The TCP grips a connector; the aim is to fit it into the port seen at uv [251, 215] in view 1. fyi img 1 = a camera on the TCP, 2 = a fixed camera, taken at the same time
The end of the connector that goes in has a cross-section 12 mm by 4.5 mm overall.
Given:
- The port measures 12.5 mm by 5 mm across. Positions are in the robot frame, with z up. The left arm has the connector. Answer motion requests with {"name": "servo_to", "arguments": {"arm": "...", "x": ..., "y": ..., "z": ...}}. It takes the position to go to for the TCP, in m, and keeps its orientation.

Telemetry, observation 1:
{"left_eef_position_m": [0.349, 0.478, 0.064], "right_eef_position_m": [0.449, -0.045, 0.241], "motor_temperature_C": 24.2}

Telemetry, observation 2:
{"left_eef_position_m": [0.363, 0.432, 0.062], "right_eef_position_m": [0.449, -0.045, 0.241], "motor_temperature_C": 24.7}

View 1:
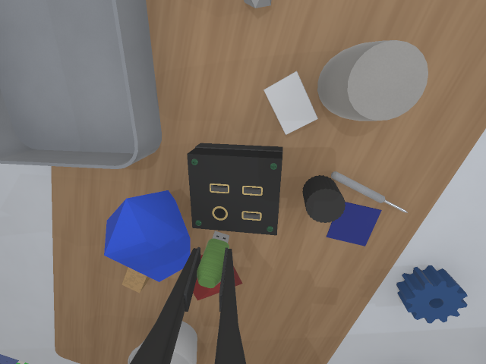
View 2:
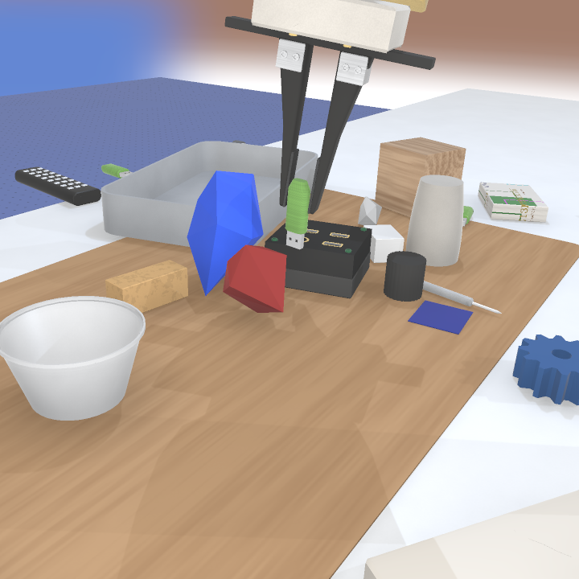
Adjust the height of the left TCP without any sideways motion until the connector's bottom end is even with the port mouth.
{"name": "servo_to", "arguments": {"arm": "left", "x": 0.363, "y": 0.432, "z": 0.061}}
